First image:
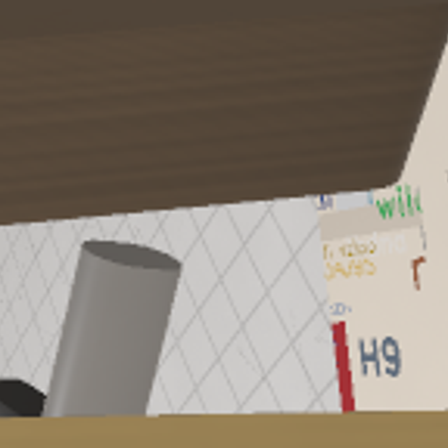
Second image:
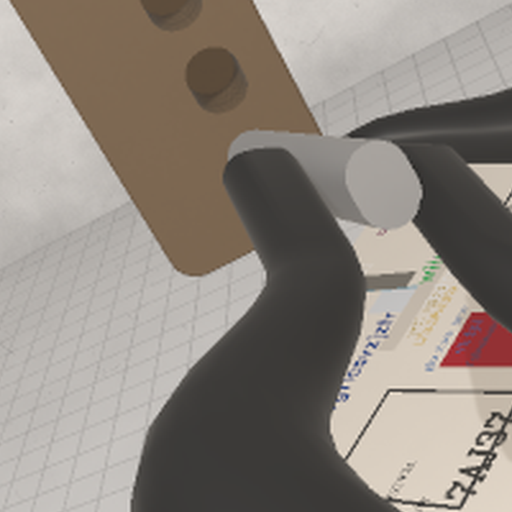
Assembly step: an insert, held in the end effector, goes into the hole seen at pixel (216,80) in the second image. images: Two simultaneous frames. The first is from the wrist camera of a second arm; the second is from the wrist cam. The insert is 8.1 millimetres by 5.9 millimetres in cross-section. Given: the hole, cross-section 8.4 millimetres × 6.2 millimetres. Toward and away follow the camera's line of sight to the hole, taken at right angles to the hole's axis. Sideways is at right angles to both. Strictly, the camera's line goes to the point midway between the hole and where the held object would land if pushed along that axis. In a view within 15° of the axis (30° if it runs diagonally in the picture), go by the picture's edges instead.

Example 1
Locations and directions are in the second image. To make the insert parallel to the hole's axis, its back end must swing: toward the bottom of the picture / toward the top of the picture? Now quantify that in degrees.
down, 19°

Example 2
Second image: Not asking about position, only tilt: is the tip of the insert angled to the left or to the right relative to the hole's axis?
left

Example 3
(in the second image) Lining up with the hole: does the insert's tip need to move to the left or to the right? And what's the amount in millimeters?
left, 3 mm

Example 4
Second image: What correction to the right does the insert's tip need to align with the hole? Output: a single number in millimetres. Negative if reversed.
-3

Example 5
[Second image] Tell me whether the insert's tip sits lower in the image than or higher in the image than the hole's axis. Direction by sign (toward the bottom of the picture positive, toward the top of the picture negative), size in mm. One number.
6

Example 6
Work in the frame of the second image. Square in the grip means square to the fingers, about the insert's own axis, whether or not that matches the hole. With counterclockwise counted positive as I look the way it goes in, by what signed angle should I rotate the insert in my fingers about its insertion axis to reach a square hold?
-31°

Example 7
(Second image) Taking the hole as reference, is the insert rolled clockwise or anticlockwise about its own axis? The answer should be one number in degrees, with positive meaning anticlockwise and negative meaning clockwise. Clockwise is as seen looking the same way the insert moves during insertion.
0
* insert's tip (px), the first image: (131, 254)
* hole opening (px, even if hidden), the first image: (80, 156)
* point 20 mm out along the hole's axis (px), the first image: (42, 349)
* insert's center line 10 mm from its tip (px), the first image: (104, 366)
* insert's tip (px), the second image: (258, 165)
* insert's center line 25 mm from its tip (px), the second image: (374, 183)
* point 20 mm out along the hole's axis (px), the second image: (258, 145)
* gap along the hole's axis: 11 mm
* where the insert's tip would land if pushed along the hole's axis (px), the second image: (235, 128)
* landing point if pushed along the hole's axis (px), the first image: (157, 143)

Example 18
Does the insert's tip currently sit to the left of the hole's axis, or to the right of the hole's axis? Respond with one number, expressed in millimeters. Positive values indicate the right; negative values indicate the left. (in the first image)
5

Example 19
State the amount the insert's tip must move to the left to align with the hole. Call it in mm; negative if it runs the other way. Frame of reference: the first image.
5
